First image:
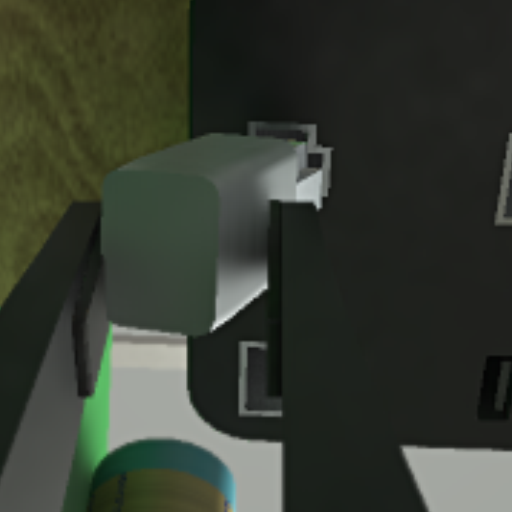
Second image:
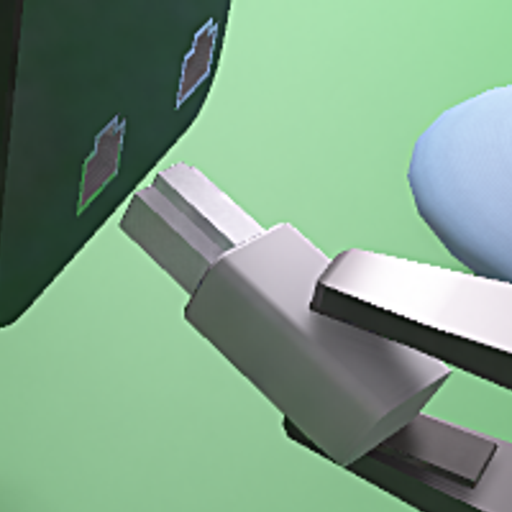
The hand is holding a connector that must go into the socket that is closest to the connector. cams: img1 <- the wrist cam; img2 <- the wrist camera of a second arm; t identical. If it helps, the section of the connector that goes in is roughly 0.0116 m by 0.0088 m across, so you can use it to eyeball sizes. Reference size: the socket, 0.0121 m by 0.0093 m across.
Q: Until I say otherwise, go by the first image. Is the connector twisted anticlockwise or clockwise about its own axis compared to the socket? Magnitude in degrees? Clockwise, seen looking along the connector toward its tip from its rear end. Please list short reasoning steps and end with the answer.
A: Across its tip, its midline runs from [278, 228] to [282, 139]
Matched to the socket, that would run from [276, 227] to [284, 139]
So it's rolled about 3° anticlockwise
Answer: anticlockwise, 3°

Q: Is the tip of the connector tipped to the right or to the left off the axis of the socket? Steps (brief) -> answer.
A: Tip at [280, 184]
30 mm back along its center line: [204, 227]
If it were straight, that would be at [279, 319]
The difference has a component of 75.2 px to the left
At about 9.32 px/mm, that's 75.2 / 9.32 = 8.1 mm
Its rear end leans asin(8.1 / 30) = 16° that way, so its tip points to the right
Answer: right

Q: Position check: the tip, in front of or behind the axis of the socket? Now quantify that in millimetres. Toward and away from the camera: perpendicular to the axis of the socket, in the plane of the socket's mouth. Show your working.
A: The first image: tip at [280, 184], socket at [280, 169]
The second image: tip at [154, 195], socket at [101, 166]
Let g be the gap along the axis, d the offset away from the first image's camera, and s the offset to the right in the first image
s ≈ 0.0 mm
In the first image it looks 1.9 mm out along the axis: 0.47 g + 0.88 d = 1.9
In the second image it looks 8.0 mm out along the axis: 0.96 g + 0.24 d - 0.16 s = 8.0
Solving: g = 9.0 mm, d = -2.6 mm
Answer: in front, 2.6 mm

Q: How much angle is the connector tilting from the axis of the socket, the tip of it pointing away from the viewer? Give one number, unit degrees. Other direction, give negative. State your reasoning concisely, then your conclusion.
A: Tip at [280, 184]
30 mm back along its center line: [204, 227]
If it were straight, that would be at [279, 319]
The difference has a component of 76.6 px toward the viewer
At about 7.84 px/mm, that's 76.6 / 7.84 = 9.8 mm
Its rear end leans asin(9.8 / 30) = 19° that way, so its tip points away from the viewer
Answer: 19

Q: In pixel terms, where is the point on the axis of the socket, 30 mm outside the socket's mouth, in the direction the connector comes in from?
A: [279, 292]

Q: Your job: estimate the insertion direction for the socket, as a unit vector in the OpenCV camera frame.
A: [0.00, -0.53, 0.85]

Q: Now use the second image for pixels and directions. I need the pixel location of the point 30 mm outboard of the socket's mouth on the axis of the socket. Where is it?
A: [313, 231]

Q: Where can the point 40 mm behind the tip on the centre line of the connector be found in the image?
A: [377, 401]

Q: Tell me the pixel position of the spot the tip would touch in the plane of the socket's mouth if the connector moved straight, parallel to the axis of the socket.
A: [92, 175]

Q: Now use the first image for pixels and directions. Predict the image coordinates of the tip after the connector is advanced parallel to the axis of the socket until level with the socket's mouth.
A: [280, 151]

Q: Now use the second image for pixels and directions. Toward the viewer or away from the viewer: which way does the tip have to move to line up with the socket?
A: away

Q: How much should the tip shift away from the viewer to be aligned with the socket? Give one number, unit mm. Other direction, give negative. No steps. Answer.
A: 2.3

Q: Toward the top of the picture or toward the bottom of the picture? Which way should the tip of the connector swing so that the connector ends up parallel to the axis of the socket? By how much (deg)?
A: down, 24°

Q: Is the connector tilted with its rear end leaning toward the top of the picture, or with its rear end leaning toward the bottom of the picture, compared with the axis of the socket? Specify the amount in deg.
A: down, 24°
